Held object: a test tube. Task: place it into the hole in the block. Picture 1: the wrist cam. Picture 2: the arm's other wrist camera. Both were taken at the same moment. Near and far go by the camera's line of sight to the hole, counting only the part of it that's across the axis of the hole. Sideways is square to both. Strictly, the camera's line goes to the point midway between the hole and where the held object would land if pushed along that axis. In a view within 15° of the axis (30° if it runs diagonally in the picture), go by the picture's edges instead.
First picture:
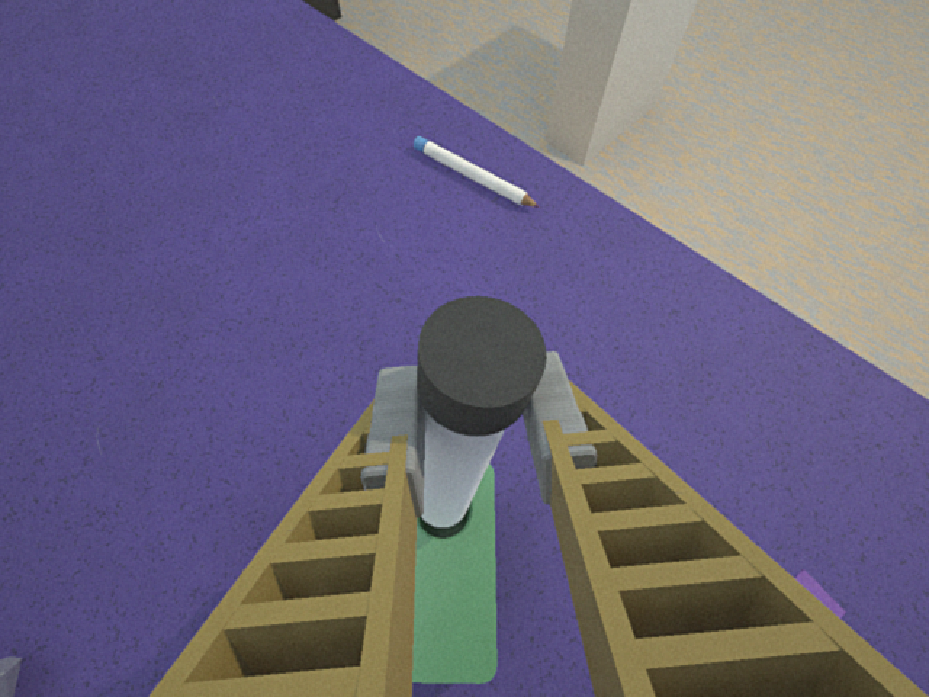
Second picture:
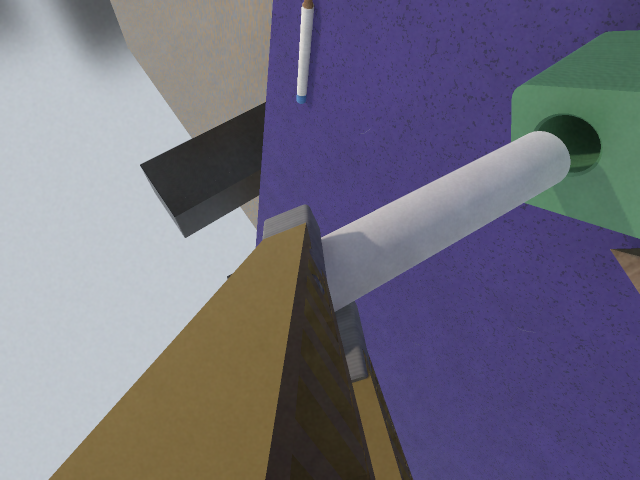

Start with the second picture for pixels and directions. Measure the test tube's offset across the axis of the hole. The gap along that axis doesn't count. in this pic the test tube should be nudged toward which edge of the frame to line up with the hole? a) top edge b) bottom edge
b
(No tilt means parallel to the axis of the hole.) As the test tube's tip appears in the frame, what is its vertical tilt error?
Tip tilted down
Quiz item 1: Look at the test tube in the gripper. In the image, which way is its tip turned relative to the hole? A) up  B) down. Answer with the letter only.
B
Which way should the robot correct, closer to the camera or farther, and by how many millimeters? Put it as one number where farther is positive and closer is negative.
-1.0 mm
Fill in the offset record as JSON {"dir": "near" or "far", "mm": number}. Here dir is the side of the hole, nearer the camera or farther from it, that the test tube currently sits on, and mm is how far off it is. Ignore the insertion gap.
{"dir": "far", "mm": 1.0}
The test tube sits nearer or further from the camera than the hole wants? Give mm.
Further, 1.0 mm.
